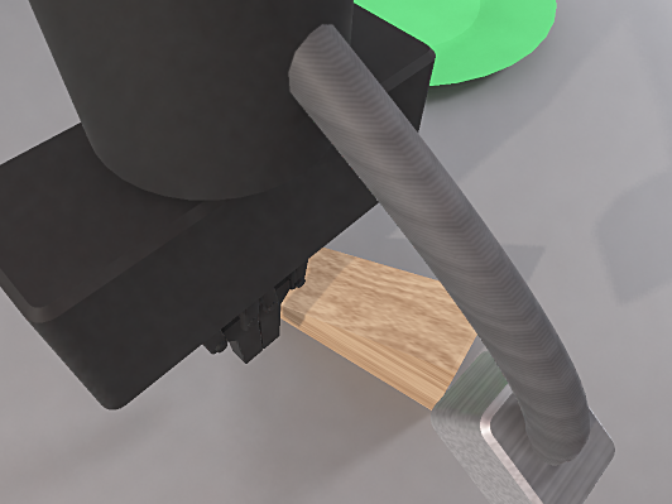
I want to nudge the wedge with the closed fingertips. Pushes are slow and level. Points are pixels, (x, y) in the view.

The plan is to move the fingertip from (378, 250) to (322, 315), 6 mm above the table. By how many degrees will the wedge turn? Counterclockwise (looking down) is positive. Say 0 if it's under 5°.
41
